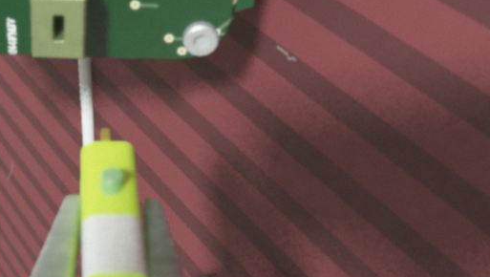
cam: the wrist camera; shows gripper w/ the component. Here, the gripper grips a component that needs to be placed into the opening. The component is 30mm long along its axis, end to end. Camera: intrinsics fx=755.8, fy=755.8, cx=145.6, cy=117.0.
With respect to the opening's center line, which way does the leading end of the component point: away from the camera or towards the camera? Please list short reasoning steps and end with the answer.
Leading end at [105, 138]
20 mm back along its center line: [110, 240]
If it were straight, that would be at [103, 237]
The difference has a component of 3.2 px away from the camera
At about 5.5 px/mm, that's 3.2 / 5.5 = 0.6 mm
Its tail end leans asin(0.6 / 20) = 2° that way, so its leading end points towards the camera
=> towards
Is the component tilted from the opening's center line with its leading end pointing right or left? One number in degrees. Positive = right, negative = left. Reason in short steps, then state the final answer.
Leading end at [105, 138]
20 mm back along its center line: [110, 240]
If it were straight, that would be at [103, 237]
The difference has a component of 6.9 px right
At about 7.83 px/mm, that's 6.9 / 7.83 = 0.9 mm
Its tail end leans asin(0.9 / 20) = 3° that way, so its leading end points left
=> -3
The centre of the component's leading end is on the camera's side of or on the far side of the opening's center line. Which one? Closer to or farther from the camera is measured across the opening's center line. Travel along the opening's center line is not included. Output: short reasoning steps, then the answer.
Leading end at [105, 138], opening at [58, 28]
Gap along the axis ≈ 17.1 mm
Pushed straight in, it lands at [105, 74]
Its miss has a component of 42.9 px away from the camera
Scale that way ≈ 5.21 px/mm
Offset = 42.9 / 5.21 = 8.2 mm
=> far side
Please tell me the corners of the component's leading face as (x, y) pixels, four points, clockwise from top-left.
[101, 127], [109, 127], [108, 149], [100, 149]
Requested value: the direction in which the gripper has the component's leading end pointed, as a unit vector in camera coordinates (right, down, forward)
[-0.08, -0.63, 0.77]
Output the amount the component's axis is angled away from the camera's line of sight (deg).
41 deg
